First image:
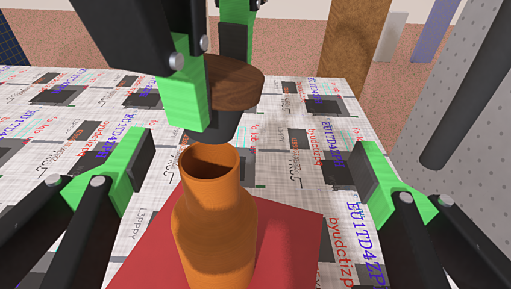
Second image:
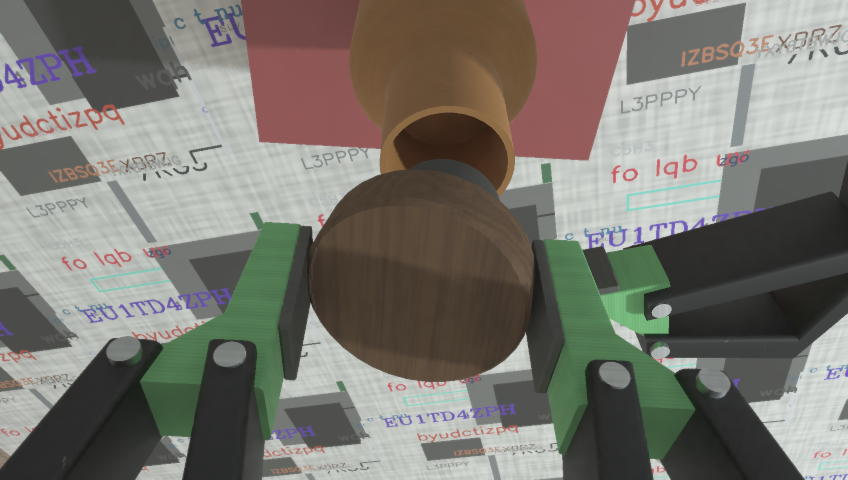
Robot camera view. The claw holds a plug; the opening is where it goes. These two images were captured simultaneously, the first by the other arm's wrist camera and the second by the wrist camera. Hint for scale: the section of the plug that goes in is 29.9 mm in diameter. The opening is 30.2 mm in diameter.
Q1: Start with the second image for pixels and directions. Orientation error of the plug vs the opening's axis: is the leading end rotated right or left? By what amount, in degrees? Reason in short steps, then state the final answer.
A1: Leading end at x=445, y=209
30 mm back along its center line: x=417, y=290
If it were straight, that would be at x=449, y=309
The difference has a component of 30.9 px left
At about 5.36 px/mm, that's 30.9 / 5.36 = 5.8 mm
Its back end leans asin(5.8 / 30) = 11° that way, so its leading end points right
Final answer: right, 11 degrees
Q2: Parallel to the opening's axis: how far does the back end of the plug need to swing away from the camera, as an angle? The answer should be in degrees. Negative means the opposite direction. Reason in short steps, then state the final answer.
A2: Leading end at x=445, y=209
30 mm back along its center line: x=417, y=290
If it were straight, that would be at x=449, y=309
The difference has a component of 16.9 px closer to the camera
At about 3.66 px/mm, that's 16.9 / 3.66 = 4.6 mm
Its back end leans asin(4.6 / 30) = 9° that way, so its leading end points farther from the camera
Final answer: 9
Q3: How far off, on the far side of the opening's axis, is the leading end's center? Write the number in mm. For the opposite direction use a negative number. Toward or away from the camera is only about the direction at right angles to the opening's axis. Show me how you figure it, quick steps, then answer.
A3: The second image: leading end at x=445, y=209, opening at x=447, y=166
The first image: leading end at x=209, y=131, opening at x=209, y=158
Let g be the gap along the axis, d the offset away from the second image's camera, and s the offset to the right in the second image
s ≈ -0.7 mm
In the second image it looks 9.6 mm out along the axis: 0.57 g + 0.82 d = 9.6
In the first image it looks 1.6 mm across the axis (right is positive): -0.93 d - 0.37 s = 1.6
Solving: g = 18.9 mm, d = -1.4 mm
Final answer: -1.4
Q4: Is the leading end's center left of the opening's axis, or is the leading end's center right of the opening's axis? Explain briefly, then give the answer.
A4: Leading end at x=445, y=209, opening at x=447, y=166
Gap along the axis ≈ 18.9 mm
Pushed straight in, it lands at x=443, y=161
Its miss has a component of 2.9 px left
Scale that way ≈ 4.04 px/mm
Offset = 2.9 / 4.04 = 0.7 mm
Final answer: left
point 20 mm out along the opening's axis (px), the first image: x=206, y=129
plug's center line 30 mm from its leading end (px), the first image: x=218, y=73
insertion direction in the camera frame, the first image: [-0.03, 0.77, 0.64]
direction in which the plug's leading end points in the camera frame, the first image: [-0.21, 0.85, 0.49]
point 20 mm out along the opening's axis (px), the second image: x=449, y=217
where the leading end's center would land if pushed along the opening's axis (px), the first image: x=212, y=158
